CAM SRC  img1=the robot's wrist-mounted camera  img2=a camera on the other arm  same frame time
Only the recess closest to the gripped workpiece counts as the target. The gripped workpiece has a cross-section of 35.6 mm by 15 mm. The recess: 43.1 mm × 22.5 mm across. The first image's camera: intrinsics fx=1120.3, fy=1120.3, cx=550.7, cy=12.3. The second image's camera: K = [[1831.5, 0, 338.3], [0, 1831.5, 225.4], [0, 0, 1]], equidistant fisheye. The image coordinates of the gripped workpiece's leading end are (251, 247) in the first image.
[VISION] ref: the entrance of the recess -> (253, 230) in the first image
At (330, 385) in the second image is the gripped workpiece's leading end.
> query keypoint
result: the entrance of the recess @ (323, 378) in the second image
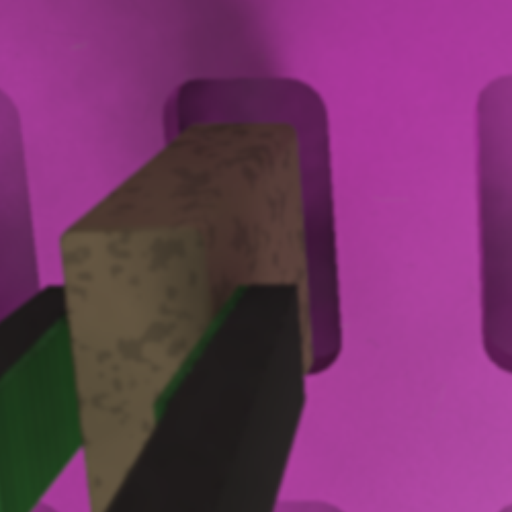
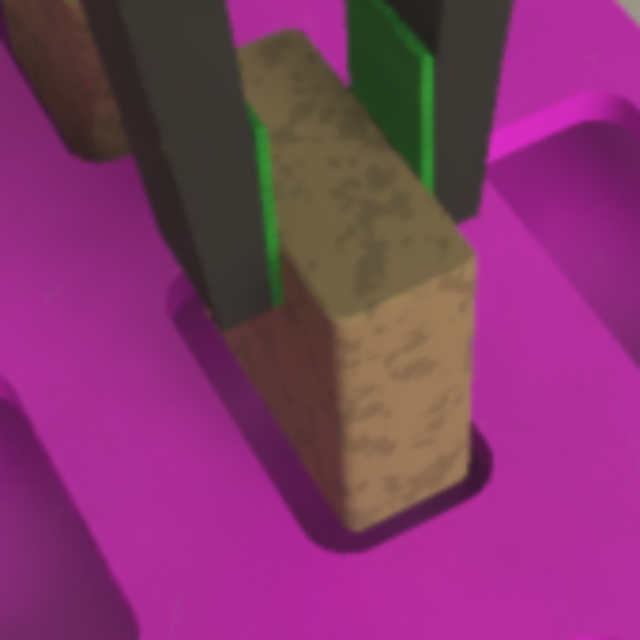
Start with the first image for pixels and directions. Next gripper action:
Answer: It's lined up and straight, so push it straight in.
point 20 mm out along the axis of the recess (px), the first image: (204, 294)
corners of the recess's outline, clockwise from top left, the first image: (158, 79), (325, 77), (344, 375), (186, 375)
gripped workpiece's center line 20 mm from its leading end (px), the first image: (200, 315)
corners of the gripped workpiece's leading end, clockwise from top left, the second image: (202, 301), (311, 252), (468, 474), (351, 532)
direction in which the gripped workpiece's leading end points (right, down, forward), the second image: [0.03, 0.63, 0.77]
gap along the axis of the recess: 1.2 mm
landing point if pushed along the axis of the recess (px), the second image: (330, 391)
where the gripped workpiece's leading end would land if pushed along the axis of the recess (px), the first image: (253, 244)
